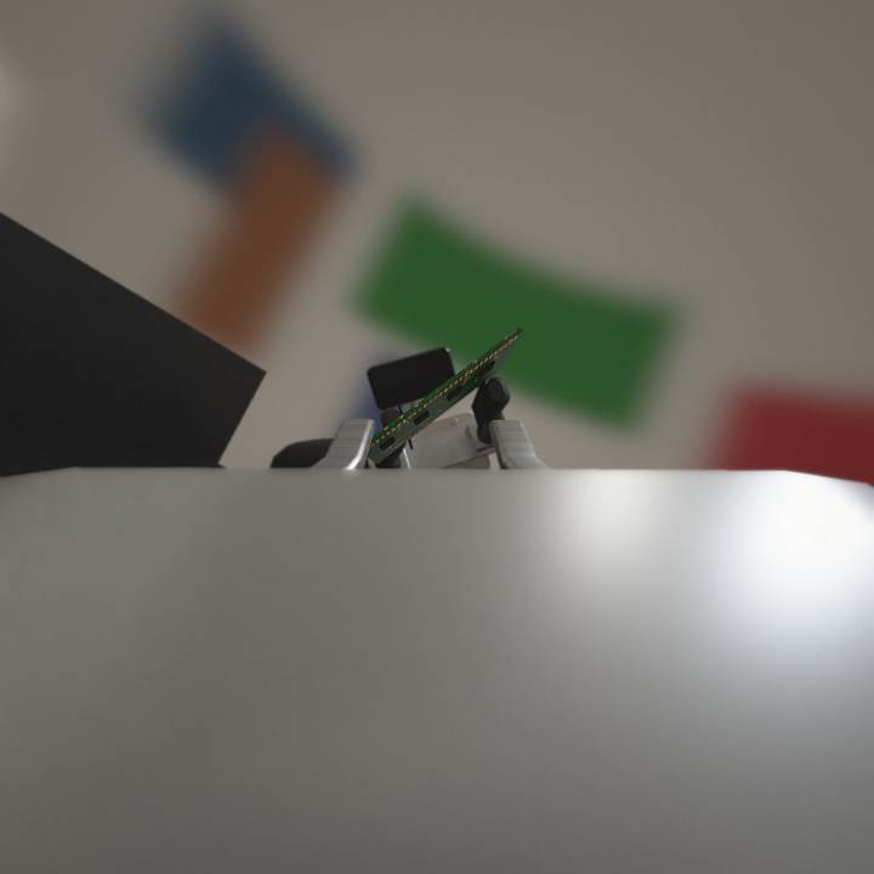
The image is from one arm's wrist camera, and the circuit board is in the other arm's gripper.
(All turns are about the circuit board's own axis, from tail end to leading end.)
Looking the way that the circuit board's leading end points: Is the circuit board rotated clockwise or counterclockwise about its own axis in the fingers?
Clockwise

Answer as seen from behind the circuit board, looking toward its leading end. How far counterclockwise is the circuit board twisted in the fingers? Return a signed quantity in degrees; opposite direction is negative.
-21
